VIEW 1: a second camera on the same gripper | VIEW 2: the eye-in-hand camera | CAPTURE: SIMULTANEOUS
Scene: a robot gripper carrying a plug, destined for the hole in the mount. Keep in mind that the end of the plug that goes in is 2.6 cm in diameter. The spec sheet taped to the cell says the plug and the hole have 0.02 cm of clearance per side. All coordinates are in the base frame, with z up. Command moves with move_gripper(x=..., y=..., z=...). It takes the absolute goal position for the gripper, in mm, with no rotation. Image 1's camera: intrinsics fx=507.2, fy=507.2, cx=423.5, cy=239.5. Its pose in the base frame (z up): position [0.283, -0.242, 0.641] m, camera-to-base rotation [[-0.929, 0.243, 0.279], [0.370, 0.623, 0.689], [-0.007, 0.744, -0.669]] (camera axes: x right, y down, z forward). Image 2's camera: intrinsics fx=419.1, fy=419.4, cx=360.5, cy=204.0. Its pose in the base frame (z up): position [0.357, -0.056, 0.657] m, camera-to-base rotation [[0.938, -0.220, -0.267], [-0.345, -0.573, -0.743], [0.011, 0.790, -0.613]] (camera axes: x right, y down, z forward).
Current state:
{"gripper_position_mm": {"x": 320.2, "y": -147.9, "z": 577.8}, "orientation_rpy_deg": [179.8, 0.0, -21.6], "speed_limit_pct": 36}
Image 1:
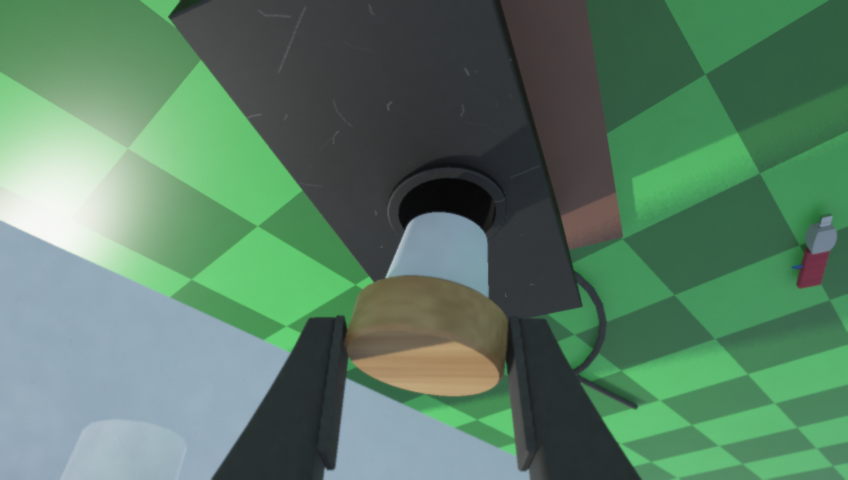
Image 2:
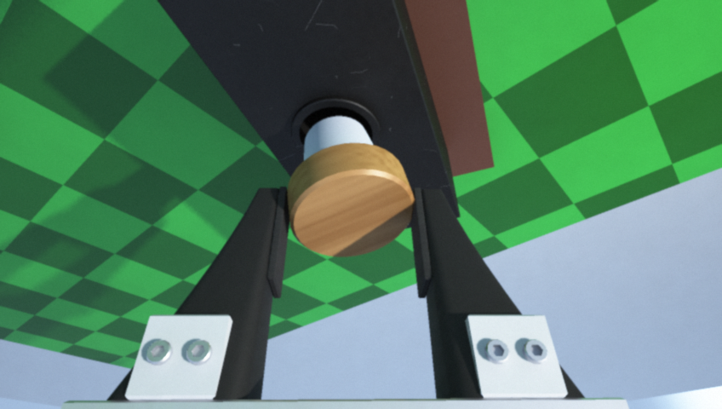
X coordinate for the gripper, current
320.2 mm
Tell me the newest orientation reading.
[179.8, 0.0, -21.6]
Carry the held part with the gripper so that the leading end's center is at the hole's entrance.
move_gripper(x=319.0, y=-150.2, z=571.5)
